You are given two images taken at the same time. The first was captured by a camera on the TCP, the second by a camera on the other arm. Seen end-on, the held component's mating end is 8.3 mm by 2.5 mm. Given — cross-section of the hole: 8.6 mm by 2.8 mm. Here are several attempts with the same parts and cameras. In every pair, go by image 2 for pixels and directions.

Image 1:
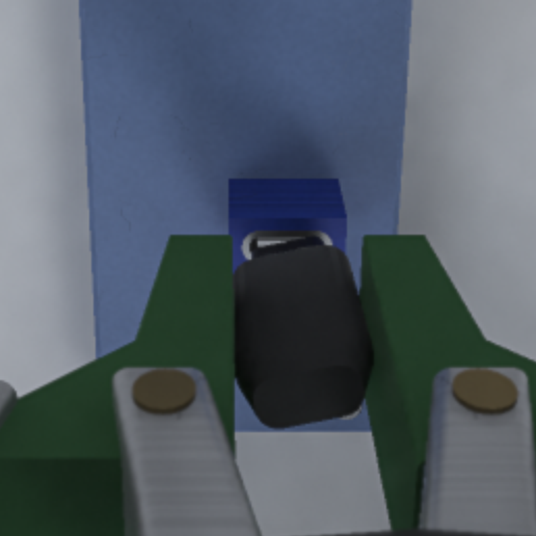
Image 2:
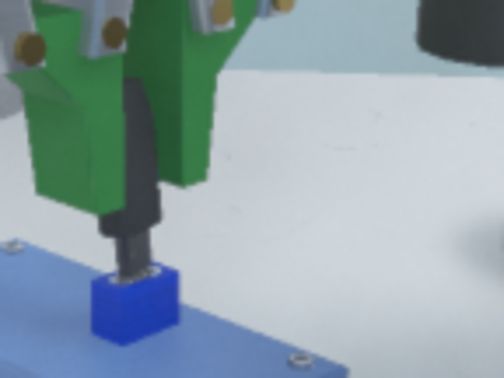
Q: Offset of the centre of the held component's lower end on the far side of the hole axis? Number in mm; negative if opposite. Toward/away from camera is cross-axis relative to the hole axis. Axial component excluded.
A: 0.0
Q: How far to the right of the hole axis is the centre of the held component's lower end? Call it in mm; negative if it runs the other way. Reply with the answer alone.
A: 0.0
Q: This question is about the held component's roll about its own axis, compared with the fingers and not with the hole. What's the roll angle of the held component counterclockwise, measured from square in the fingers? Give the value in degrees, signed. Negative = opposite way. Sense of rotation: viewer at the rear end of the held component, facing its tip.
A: 12
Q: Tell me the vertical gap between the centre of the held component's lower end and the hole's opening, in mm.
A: 0.9

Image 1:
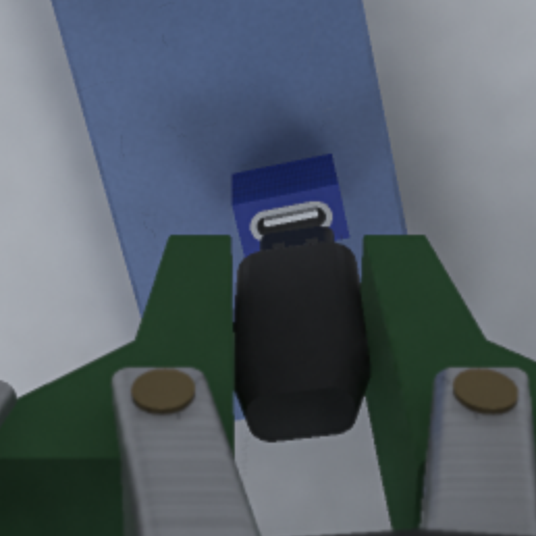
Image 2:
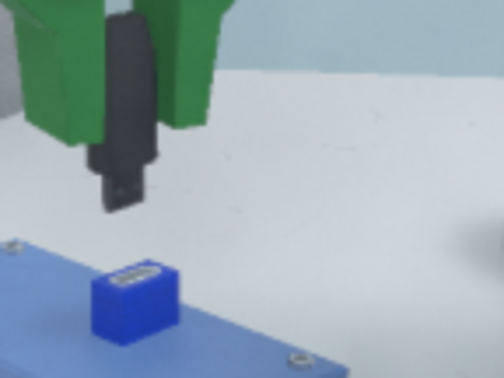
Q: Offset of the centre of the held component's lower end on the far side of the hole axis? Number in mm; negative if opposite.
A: 2.8
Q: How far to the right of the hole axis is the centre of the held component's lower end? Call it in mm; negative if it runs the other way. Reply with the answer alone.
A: -1.7
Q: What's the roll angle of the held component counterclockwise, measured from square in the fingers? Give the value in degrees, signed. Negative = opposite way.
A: 11
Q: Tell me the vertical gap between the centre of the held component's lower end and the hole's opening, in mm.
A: 10.9

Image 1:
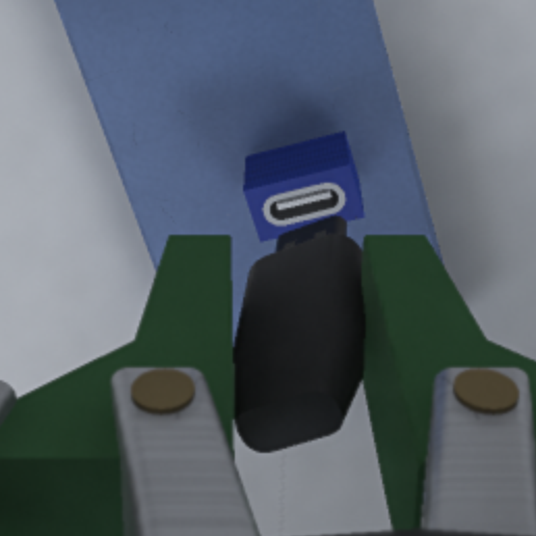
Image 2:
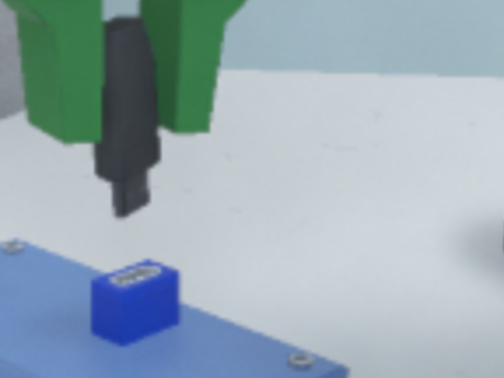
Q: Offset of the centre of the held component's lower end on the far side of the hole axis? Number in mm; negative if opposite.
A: 2.2
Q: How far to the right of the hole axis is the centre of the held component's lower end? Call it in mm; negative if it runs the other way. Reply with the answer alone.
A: -0.4
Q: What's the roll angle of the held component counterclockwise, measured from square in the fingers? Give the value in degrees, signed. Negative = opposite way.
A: 27
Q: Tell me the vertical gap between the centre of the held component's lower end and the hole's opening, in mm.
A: 10.4
